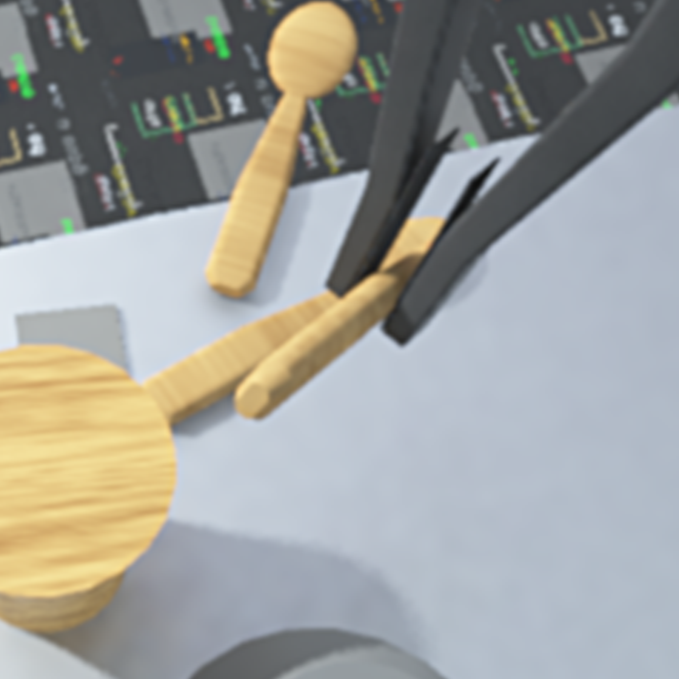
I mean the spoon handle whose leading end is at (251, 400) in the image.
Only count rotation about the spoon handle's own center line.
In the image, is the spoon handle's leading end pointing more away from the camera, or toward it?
toward
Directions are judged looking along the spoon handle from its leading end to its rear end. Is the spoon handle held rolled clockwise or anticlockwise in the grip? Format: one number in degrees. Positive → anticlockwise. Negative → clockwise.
-11
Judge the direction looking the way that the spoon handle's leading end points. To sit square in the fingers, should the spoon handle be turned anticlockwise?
no
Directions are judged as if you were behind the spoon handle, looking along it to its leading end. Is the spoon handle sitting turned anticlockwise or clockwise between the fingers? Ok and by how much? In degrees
11° anticlockwise
